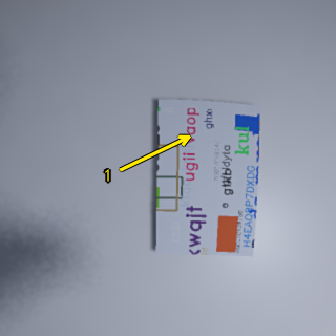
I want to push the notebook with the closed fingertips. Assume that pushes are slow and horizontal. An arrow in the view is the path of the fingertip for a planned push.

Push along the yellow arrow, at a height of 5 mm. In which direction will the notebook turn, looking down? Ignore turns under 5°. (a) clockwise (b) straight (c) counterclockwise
a

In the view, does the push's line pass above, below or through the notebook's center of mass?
Above it

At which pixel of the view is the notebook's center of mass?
[207, 177]

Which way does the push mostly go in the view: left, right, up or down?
right

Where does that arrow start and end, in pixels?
From [121, 169] to [189, 136]
